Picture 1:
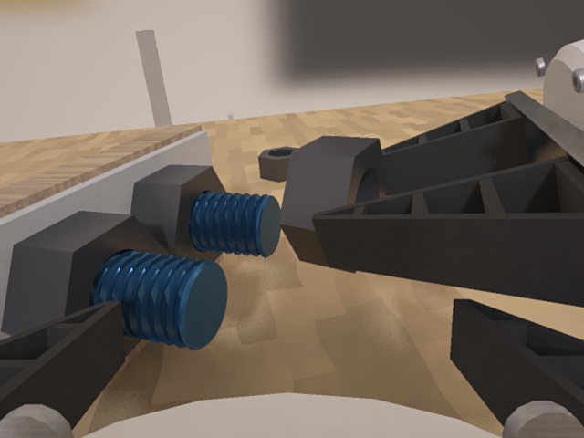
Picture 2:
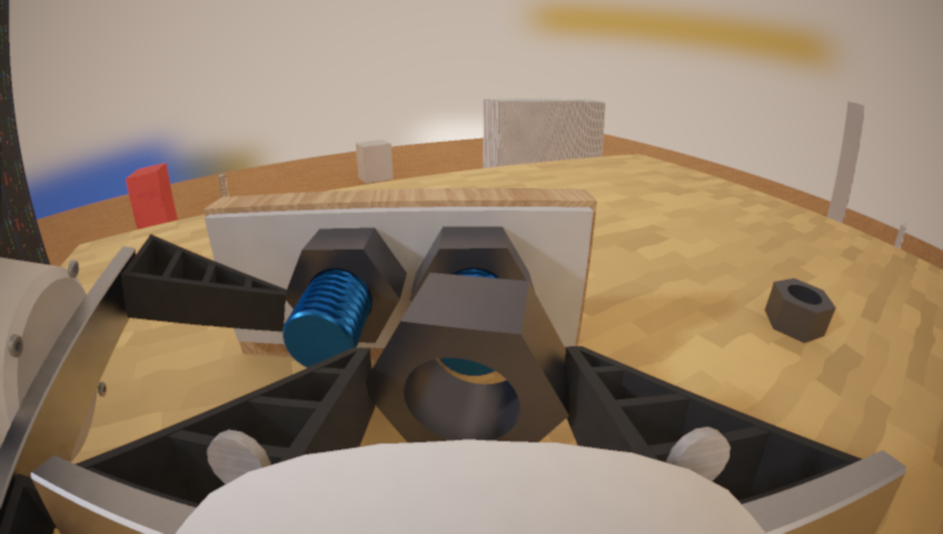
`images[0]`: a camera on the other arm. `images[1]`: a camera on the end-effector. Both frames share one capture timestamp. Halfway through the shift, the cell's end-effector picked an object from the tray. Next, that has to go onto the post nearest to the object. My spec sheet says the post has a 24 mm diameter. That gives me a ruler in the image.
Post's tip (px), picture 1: [271, 226]
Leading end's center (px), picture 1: [310, 197]
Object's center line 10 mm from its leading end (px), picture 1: [337, 201]
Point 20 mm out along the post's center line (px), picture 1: [324, 230]
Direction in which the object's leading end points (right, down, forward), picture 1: [-0.86, -0.15, 0.48]
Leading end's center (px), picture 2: [478, 346]
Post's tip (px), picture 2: [474, 347]
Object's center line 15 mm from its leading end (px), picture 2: [465, 387]
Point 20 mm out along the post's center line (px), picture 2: [476, 395]
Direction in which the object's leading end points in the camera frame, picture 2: [0.19, -0.41, 0.89]
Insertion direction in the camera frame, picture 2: [0.00, -0.42, 0.91]
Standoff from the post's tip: 15.5 mm
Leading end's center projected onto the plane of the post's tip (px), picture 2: [476, 312]
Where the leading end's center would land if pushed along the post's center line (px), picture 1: [269, 195]

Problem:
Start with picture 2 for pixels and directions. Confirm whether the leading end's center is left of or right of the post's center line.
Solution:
Right

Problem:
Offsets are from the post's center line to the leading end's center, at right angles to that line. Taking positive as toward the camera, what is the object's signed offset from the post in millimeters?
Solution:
+12.2 mm

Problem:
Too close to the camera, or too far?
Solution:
Too close.

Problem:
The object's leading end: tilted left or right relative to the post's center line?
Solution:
Right

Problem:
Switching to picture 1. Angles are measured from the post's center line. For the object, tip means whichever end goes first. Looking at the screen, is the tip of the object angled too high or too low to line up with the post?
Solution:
Too high

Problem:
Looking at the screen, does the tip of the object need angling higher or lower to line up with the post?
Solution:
Lower
